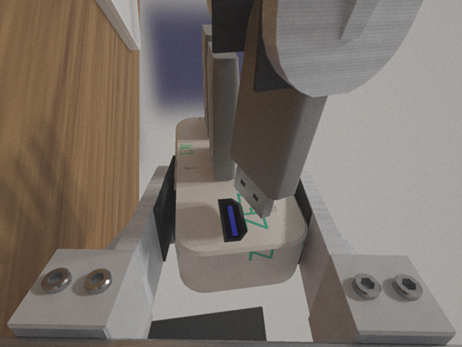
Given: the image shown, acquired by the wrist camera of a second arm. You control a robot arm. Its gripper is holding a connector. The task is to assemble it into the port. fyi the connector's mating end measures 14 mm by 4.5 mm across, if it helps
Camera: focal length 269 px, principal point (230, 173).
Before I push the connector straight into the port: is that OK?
No. Swing the connector's rear end 5.3° left and 2.3° closer to the camera, pivoting on its tip. Roll it 21.1° clockwise, as seen from its rear end. Move the connector 5.4 mm left and 1.5 mm closer to the camera. Then slide it straight in.

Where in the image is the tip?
(253, 200)

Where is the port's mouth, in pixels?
(232, 218)

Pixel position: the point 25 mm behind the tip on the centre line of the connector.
(272, 115)

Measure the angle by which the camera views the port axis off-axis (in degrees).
42.4°

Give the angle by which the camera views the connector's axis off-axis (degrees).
49.3°

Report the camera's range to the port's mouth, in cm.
7.8 cm

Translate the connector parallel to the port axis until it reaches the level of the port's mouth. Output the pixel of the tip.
(251, 215)

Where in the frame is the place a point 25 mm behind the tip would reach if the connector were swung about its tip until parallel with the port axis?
(262, 116)

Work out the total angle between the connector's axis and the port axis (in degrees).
5.8°
